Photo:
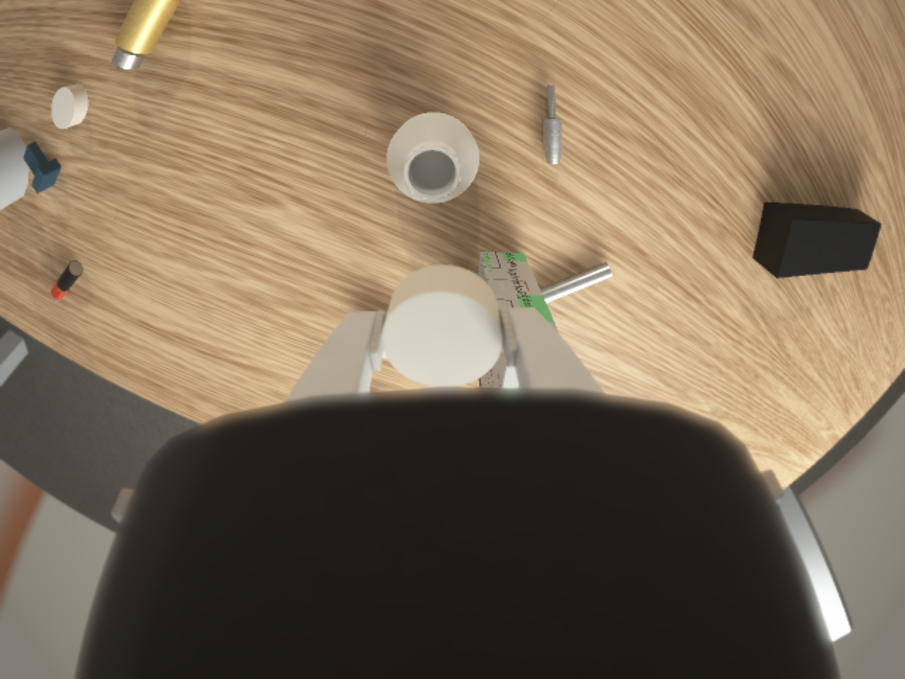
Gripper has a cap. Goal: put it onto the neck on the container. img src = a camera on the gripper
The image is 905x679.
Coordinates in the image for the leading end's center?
(443, 312)

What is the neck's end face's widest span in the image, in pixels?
56 px

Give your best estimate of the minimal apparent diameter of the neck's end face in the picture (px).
53 px

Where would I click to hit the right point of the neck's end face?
(460, 173)

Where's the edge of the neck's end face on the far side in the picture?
(432, 199)

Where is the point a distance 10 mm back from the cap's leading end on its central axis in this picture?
(442, 335)

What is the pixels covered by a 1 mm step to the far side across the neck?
2.4

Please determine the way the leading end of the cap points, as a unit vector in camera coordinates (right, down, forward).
[0.02, -0.61, 0.79]

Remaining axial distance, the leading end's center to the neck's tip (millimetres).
Unclear when looking along the axis: probably 58 to 75 mm. A side view would help.

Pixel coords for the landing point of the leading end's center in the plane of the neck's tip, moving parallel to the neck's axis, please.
(441, 223)

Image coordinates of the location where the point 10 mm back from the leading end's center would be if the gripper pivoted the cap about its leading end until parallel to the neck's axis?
(444, 335)

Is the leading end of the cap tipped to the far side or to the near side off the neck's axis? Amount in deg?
0 deg

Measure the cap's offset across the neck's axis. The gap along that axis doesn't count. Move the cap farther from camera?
No

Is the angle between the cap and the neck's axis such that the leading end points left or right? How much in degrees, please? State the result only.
right, 3 deg

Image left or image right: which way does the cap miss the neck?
Image right
